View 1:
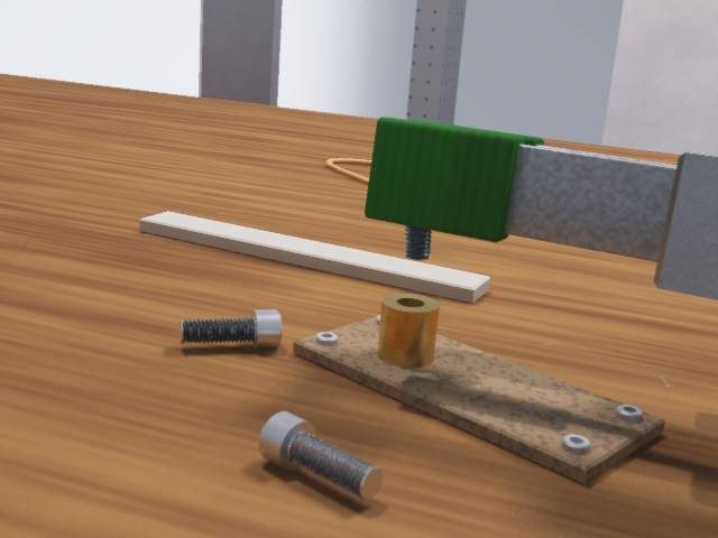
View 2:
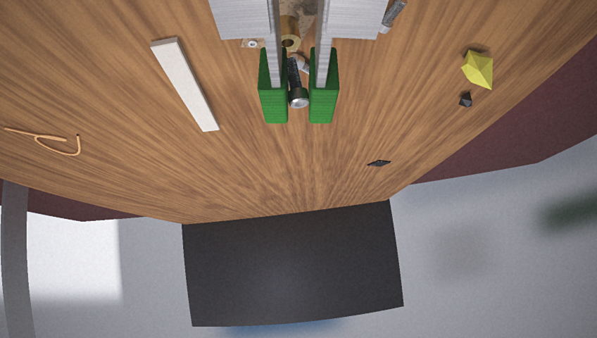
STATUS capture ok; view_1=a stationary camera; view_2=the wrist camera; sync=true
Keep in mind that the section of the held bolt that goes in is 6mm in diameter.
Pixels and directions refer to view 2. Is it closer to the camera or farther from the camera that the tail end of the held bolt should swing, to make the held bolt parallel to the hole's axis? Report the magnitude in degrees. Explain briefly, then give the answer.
Leading end at [289, 60]
20 mm back along its center line: [298, 97]
If it were straight, that would be at [294, 97]
The difference has a component of 1.0 px farther from the camera
At about 1.09 px/mm, that's 1.0 / 1.09 = 0.9 mm
Its tail end leans asin(0.9 / 20) = 3° that way, so its leading end points closer to the camera
So: 3° closer
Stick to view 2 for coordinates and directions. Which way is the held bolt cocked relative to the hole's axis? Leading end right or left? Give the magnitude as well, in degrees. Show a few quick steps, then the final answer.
Leading end at [289, 60]
20 mm back along its center line: [298, 97]
If it were straight, that would be at [294, 97]
The difference has a component of 3.6 px right
At about 2.3 px/mm, that's 3.6 / 2.3 = 1.6 mm
Its tail end leans asin(1.6 / 20) = 5° that way, so its leading end points left
So: 5° left
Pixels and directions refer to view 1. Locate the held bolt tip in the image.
[417, 256]
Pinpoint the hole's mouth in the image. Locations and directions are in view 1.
[410, 302]
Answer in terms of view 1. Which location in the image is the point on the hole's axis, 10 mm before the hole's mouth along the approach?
[414, 260]
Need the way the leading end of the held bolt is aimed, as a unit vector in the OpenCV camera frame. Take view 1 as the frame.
[0.00, 0.94, 0.34]
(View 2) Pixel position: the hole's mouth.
[287, 43]
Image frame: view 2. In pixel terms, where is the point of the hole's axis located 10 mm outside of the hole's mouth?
[289, 59]
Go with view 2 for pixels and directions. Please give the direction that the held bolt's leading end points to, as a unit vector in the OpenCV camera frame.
[-0.20, -0.96, 0.21]
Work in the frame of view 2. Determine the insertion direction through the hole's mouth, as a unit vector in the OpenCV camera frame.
[-0.12, -0.96, 0.25]
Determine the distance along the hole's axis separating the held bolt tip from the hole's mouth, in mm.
10.9
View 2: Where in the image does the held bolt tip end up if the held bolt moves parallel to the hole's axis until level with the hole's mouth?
[287, 42]
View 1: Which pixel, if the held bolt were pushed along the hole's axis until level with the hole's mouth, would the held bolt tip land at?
[413, 303]
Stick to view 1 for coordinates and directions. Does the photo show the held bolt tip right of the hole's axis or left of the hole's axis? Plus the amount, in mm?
0.5 mm right
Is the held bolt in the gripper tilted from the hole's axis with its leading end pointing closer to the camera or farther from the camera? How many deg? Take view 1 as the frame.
4° farther
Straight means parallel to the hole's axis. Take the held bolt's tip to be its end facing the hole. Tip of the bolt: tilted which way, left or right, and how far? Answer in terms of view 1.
4° to the right
